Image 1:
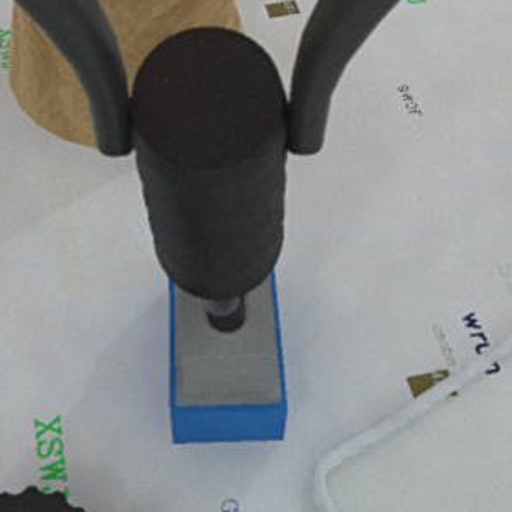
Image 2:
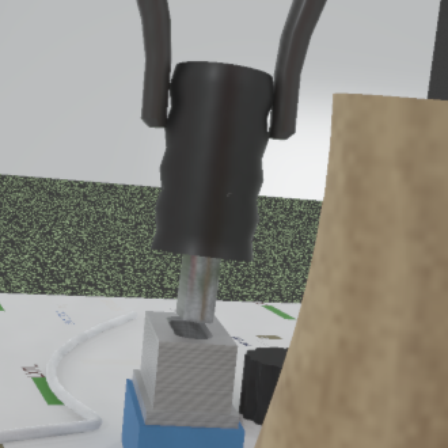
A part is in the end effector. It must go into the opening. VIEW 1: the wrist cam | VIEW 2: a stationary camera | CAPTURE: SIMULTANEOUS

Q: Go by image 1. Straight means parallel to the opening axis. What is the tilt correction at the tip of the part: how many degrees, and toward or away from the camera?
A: 6° toward the camera
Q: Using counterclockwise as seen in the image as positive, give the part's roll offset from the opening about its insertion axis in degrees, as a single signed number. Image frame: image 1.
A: -2
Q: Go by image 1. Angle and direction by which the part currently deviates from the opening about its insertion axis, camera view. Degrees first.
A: 2° clockwise
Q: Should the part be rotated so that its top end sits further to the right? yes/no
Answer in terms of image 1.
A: yes
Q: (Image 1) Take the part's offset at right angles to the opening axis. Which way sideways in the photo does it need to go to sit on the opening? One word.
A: right
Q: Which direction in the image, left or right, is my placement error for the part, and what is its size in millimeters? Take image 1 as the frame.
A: Left, 1 mm
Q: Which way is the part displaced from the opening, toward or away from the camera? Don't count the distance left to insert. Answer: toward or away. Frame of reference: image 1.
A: away
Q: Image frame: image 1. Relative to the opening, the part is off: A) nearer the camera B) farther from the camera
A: B
